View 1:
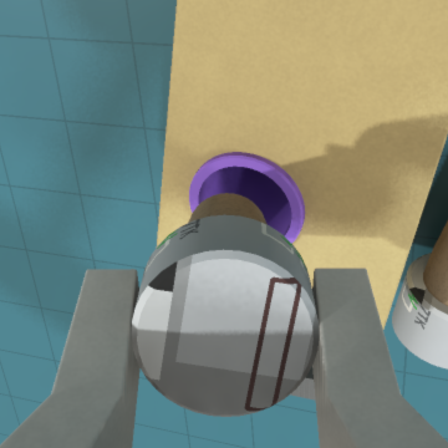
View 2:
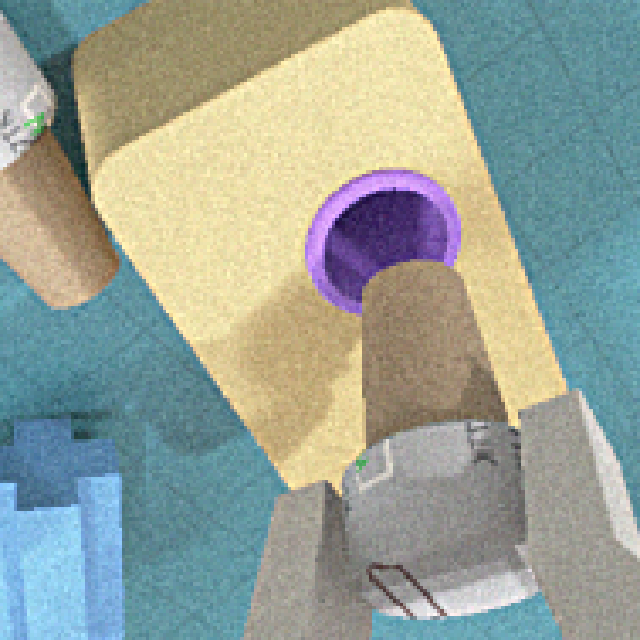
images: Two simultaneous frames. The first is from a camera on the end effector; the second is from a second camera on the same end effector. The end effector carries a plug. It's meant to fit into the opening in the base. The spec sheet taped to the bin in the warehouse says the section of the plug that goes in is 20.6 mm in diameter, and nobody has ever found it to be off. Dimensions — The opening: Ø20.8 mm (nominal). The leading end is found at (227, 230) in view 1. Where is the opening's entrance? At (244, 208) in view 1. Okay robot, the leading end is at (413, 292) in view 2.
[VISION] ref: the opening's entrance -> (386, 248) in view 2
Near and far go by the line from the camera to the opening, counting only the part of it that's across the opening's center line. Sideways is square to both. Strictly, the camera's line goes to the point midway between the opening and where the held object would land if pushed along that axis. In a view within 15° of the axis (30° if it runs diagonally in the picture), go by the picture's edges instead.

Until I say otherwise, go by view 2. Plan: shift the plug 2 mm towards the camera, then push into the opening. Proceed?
Not yet. Tilt the plug's tail end 17 deg right and 17 deg towards the camera, pivoting on its leading end. Then make that move, and slide it straight in.
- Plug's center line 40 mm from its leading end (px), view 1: (225, 319)
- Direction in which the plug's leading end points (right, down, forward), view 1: [0.05, -0.39, 0.92]
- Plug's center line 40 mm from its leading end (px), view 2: (454, 534)
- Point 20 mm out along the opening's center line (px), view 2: (424, 316)
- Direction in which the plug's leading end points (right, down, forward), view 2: [-0.13, -0.87, 0.47]
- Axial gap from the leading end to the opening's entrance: 11 mm
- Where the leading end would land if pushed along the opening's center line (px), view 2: (392, 256)
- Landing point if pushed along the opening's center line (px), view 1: (243, 201)
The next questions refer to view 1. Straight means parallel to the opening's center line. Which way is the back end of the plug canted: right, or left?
It's canted right.
